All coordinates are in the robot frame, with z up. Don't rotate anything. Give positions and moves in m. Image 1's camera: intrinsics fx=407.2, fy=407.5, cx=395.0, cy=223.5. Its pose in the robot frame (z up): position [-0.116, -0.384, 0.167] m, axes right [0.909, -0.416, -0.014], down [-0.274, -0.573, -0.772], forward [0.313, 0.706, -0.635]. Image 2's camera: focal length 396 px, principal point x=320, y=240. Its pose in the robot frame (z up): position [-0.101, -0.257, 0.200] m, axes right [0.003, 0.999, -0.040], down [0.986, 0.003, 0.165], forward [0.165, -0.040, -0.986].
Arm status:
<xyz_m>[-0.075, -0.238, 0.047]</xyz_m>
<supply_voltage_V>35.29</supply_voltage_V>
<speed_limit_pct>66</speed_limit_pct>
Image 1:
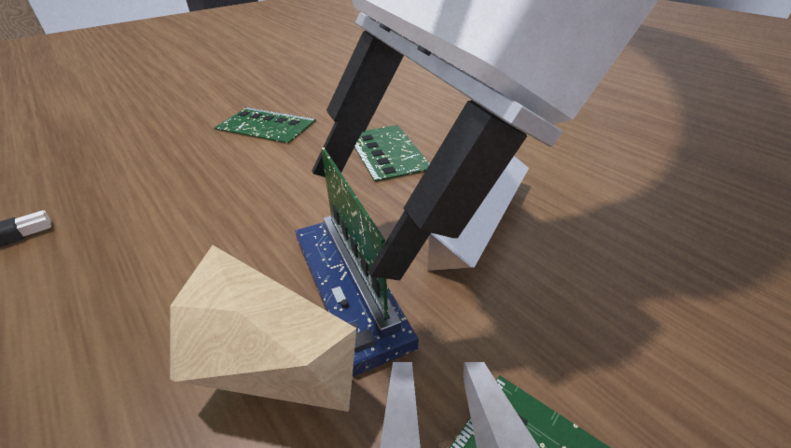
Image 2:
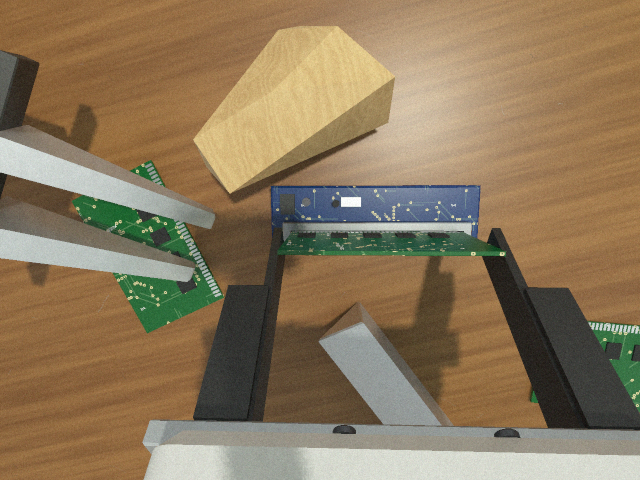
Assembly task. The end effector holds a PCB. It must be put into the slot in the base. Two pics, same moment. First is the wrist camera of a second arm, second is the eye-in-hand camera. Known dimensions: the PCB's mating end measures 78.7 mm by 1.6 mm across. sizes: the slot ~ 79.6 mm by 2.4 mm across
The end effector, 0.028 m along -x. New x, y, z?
[-0.103, -0.238, 0.047]

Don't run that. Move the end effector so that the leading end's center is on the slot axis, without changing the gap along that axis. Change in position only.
[0.000, 0.000, 0.000]
